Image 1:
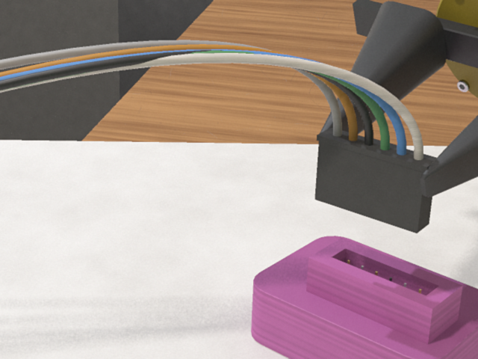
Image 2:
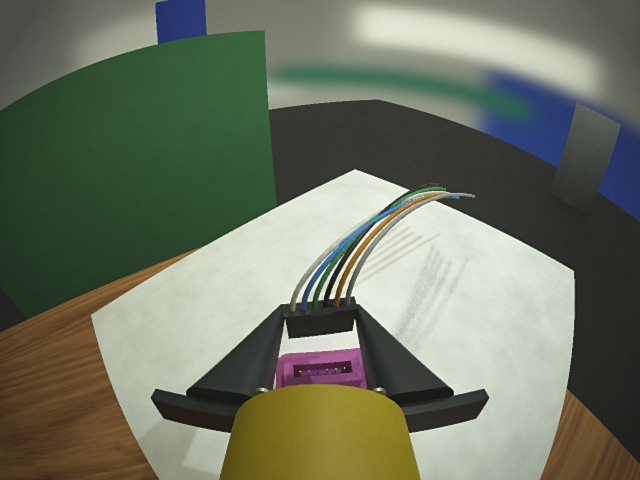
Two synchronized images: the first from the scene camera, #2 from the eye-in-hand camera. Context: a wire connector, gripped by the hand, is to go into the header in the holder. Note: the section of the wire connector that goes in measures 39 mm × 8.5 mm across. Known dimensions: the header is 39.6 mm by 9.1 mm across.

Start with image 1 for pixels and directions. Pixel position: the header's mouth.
(384, 271)
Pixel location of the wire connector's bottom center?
(370, 212)
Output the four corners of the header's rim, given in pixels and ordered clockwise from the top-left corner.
(331, 257), (345, 248), (439, 285), (426, 295)
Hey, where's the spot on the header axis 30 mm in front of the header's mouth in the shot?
(392, 195)
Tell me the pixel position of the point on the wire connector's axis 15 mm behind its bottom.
(374, 171)
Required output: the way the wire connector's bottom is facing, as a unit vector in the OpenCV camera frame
[-0.03, 0.91, 0.42]
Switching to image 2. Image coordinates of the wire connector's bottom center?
(320, 329)
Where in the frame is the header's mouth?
(322, 369)
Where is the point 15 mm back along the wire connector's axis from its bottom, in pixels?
(320, 316)
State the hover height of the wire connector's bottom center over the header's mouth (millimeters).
29
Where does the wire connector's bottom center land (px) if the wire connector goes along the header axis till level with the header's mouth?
(320, 351)
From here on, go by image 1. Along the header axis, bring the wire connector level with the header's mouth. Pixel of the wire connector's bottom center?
(363, 286)
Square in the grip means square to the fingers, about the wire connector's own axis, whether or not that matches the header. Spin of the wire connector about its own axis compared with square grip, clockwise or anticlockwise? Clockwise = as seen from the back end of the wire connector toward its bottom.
Anticlockwise
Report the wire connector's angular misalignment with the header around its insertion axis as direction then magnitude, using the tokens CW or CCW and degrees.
CCW 4
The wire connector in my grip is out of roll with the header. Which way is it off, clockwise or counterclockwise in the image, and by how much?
Counterclockwise, by 4°.
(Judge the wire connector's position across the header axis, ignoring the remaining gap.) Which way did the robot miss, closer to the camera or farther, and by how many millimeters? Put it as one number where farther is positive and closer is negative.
-13 mm
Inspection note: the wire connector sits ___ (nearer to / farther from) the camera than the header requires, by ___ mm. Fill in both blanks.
Nearer to, 13 mm
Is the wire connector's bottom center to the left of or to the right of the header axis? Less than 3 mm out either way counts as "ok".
Left
